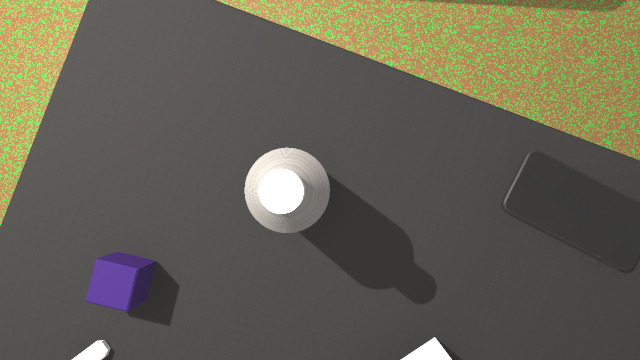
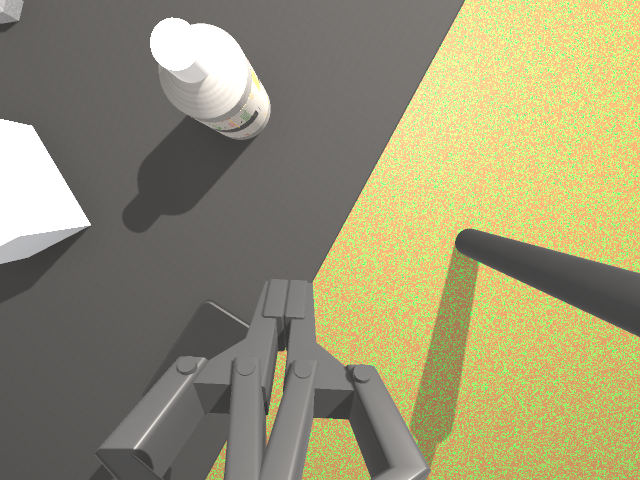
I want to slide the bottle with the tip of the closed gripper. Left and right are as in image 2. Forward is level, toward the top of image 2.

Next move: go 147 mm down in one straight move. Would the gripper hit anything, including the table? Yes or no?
No
